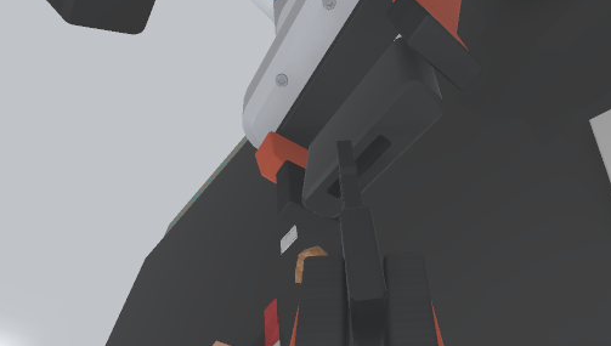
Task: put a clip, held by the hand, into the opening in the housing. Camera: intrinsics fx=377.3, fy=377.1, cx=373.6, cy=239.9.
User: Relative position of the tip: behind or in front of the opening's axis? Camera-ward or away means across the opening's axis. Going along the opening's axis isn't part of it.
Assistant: In front

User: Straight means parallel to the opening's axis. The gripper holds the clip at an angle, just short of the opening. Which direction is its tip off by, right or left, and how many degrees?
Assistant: Left, 7.0 degrees

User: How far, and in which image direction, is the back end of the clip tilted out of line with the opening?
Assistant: 7.0° to the right

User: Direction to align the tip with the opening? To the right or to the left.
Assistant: Right

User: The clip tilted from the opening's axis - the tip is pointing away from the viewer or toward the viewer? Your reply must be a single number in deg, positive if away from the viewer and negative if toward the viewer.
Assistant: -5.5

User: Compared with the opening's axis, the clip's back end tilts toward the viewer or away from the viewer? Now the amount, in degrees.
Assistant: Away, 5.5 degrees

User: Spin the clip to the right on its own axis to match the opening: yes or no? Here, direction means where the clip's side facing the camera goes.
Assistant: Yes

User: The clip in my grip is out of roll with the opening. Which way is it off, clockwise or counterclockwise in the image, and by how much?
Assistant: Counterclockwise, by 39.4°.

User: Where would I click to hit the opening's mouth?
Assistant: (357, 168)

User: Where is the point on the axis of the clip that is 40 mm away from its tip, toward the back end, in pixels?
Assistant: (364, 297)

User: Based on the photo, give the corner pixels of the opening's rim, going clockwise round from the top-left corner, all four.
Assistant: (379, 133), (393, 143), (338, 199), (325, 191)

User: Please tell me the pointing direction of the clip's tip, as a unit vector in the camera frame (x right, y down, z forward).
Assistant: [-0.15, -0.80, 0.58]

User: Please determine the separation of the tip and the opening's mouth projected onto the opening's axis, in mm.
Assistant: 3.2 mm

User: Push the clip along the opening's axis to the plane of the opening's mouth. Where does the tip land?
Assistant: (346, 165)

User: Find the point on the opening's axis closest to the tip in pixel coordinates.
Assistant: (357, 175)

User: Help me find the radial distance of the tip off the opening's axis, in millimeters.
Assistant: 3.5 mm
